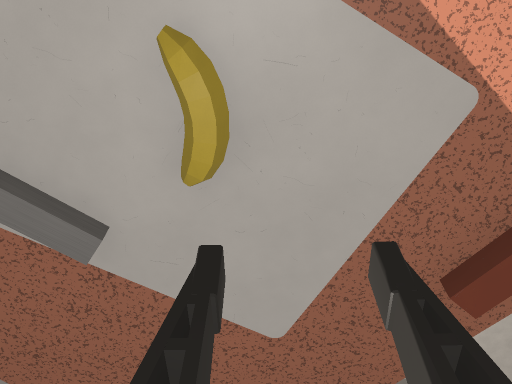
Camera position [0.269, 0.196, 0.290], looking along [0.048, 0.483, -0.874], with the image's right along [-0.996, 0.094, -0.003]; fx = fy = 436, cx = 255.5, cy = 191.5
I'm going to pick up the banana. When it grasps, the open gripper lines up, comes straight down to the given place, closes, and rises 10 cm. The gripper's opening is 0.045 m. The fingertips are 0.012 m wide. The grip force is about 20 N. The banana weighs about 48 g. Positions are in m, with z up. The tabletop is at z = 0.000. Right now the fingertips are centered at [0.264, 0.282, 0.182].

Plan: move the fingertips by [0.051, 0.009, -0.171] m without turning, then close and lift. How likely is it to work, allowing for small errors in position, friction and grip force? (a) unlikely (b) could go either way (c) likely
b
